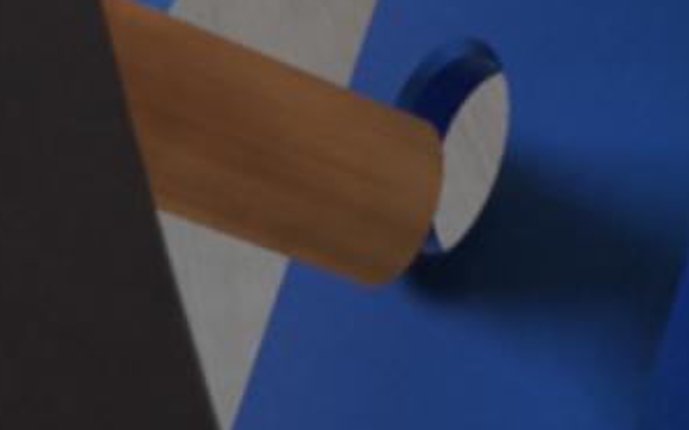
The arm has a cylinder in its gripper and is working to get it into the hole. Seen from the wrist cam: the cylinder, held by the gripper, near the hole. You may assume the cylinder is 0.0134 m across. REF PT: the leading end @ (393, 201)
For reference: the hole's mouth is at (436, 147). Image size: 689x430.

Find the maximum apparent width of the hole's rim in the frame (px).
207
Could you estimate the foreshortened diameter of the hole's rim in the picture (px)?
106
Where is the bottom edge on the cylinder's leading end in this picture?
(363, 284)
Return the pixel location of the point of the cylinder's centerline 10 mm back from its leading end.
(282, 158)
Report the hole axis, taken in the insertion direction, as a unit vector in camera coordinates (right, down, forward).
[0.88, 0.35, 0.32]
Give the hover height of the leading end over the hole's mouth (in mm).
2.3
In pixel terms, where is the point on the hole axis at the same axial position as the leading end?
(412, 139)
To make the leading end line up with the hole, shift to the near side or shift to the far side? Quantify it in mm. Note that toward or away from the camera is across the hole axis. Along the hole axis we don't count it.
0.1 mm to the far side
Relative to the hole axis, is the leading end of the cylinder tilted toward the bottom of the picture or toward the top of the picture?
down
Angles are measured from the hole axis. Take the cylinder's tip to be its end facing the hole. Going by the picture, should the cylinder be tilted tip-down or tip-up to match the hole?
tip-up
